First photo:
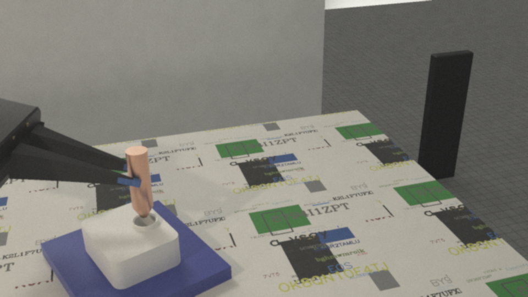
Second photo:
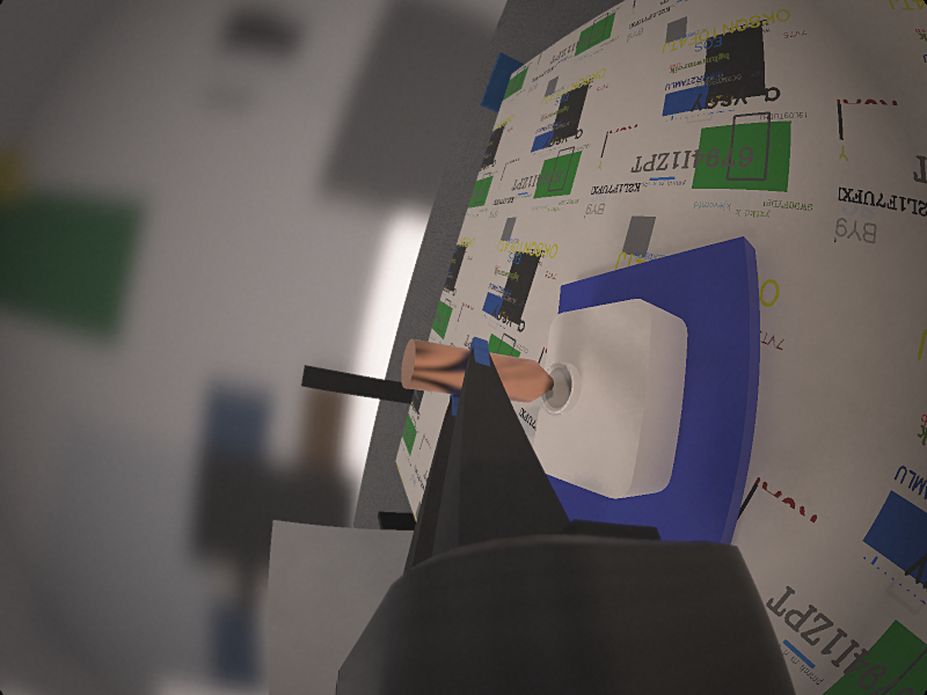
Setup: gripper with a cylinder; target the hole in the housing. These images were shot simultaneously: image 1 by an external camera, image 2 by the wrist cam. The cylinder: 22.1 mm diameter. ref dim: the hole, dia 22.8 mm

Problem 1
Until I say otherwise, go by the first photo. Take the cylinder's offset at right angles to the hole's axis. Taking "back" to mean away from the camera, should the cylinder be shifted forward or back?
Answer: back
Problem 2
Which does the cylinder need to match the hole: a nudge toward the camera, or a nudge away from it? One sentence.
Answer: It needs a nudge away from the camera.
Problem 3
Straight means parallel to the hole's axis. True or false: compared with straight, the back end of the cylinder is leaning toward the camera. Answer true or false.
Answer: false
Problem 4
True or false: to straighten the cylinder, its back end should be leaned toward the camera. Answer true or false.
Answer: true
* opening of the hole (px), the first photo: (144, 219)
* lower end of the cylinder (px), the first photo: (144, 216)
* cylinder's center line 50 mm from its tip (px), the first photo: (139, 174)
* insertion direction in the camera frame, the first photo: [0.01, 0.89, 0.46]
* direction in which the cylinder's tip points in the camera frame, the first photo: [0.01, 0.91, 0.43]
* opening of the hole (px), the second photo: (555, 387)
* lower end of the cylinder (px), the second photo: (549, 384)
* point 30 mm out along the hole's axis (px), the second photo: (510, 379)
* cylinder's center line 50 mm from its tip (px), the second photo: (464, 372)
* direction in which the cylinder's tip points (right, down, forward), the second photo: [0.91, 0.16, 0.38]
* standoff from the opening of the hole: 5 mm
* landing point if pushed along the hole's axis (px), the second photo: (556, 385)
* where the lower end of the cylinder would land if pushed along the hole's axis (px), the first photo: (144, 220)
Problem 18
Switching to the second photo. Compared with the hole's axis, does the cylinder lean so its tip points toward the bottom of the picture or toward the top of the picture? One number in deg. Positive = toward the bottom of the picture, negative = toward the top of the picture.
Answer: -2
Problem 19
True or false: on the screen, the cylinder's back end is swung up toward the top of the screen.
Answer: False
